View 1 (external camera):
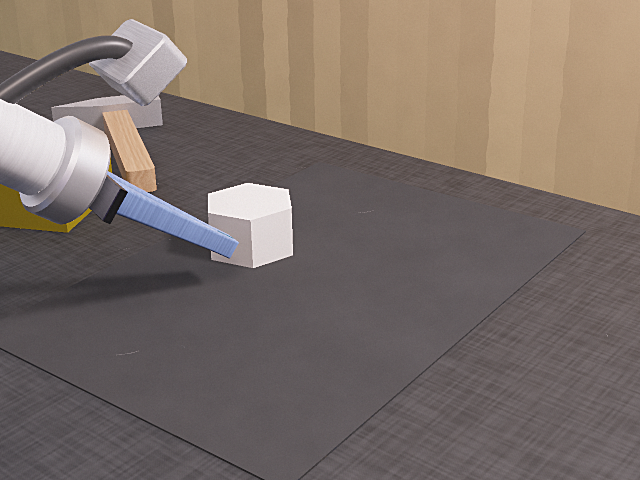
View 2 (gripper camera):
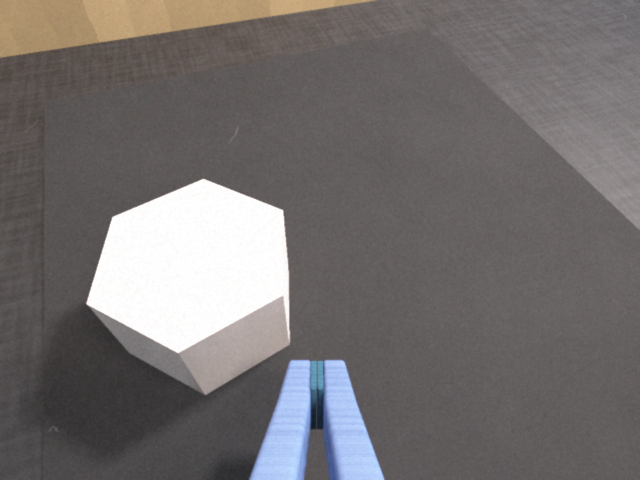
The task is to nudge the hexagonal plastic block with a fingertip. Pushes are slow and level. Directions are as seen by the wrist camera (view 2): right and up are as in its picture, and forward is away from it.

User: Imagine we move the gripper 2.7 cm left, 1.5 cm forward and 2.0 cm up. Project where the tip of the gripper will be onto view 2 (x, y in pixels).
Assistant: (240, 308)

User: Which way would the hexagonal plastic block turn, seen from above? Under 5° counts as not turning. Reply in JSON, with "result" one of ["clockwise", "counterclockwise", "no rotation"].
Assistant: {"result": "no rotation"}

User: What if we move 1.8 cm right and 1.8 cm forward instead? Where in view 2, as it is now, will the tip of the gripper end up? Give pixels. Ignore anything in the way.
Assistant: (369, 363)

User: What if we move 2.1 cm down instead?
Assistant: (316, 447)
